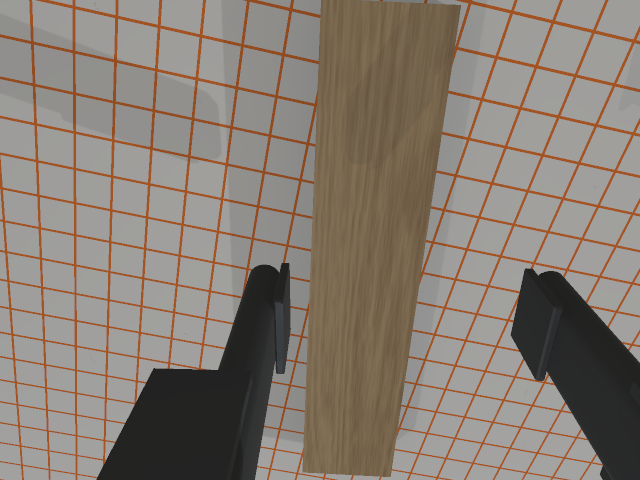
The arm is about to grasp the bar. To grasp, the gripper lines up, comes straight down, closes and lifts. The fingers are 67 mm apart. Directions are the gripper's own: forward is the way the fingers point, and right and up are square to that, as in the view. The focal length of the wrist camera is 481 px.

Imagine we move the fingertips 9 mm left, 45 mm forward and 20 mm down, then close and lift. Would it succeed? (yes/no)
yes
